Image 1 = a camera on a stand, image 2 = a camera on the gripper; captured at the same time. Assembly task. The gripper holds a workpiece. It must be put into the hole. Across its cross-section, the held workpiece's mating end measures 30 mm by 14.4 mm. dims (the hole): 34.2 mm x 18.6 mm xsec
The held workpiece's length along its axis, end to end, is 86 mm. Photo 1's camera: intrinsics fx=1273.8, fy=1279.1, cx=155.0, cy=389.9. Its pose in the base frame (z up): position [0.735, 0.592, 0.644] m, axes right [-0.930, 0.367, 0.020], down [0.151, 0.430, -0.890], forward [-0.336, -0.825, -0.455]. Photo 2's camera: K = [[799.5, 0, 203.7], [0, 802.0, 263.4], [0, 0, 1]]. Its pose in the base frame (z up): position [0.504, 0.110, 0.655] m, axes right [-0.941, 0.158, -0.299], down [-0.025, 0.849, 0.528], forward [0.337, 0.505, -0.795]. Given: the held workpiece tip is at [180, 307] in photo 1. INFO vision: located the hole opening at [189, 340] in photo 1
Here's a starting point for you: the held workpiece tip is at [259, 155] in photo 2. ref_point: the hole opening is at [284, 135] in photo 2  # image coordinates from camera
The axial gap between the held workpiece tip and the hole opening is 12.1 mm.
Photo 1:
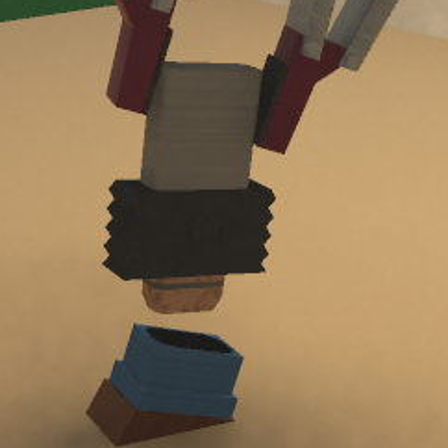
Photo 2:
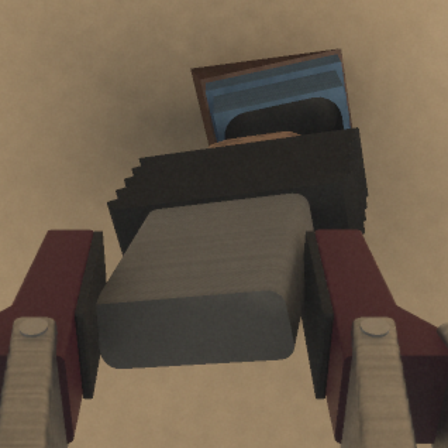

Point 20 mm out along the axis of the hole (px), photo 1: [205, 290]
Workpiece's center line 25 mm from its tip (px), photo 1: [188, 241]
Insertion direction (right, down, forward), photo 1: [-0.29, 0.90, 0.32]
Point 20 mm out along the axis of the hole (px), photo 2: [290, 162]
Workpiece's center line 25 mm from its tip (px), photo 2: [244, 193]
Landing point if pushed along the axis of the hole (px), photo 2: [257, 139]
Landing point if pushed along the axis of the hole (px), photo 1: [171, 337]
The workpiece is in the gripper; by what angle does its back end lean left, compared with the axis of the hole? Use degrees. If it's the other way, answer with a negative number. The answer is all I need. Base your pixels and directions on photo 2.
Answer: 11
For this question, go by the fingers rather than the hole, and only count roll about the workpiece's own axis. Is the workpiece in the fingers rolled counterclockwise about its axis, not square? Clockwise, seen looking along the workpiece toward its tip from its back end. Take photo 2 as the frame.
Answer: Yes
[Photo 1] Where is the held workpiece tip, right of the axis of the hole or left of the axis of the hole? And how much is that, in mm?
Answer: 7 mm left
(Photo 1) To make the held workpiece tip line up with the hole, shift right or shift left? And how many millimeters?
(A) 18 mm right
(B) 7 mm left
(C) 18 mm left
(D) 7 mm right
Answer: D
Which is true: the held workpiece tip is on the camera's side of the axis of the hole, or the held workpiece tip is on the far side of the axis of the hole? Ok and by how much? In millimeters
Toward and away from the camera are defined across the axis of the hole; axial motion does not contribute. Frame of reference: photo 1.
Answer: 4 mm to the camera's side
